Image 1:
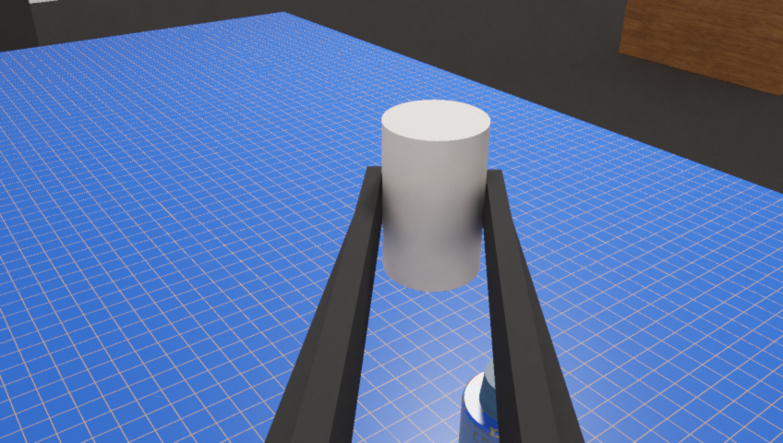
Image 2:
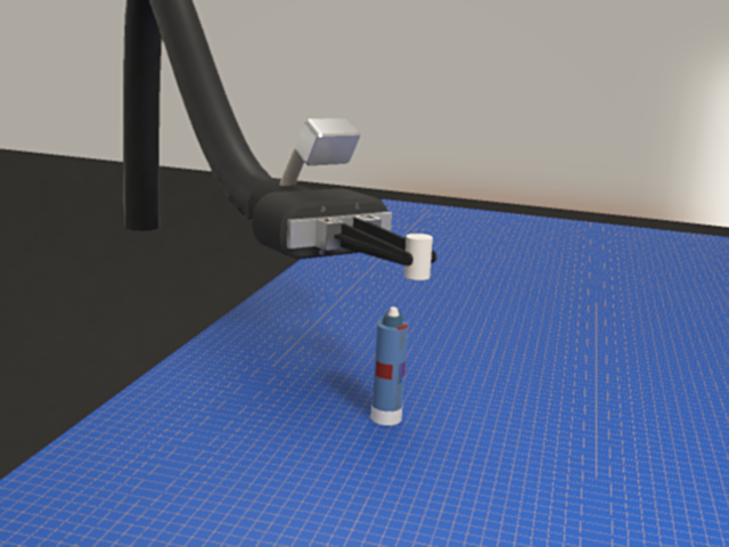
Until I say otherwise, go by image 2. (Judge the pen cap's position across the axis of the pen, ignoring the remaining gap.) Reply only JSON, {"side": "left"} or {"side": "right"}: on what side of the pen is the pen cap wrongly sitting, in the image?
{"side": "right"}
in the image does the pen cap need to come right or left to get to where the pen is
left
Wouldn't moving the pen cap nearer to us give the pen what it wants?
Yes
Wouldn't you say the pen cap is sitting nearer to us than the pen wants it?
No
